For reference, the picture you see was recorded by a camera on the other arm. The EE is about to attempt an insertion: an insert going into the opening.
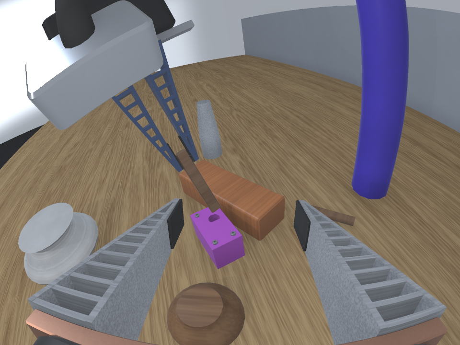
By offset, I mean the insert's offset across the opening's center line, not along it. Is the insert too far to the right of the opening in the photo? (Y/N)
Y

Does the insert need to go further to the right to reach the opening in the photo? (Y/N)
N

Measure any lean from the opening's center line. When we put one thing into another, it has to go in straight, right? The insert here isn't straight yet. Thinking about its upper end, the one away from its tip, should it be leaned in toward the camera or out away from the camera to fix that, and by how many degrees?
In toward the camera, 10 degrees.

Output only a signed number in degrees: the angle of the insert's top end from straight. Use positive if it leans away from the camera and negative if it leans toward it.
10

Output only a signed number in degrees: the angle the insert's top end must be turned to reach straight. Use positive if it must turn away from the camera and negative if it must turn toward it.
-10

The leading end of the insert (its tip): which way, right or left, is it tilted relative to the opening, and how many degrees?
Right, 17°

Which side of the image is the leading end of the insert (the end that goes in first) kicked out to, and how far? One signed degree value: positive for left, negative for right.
-17°

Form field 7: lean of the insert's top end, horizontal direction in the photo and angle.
Left, 17°
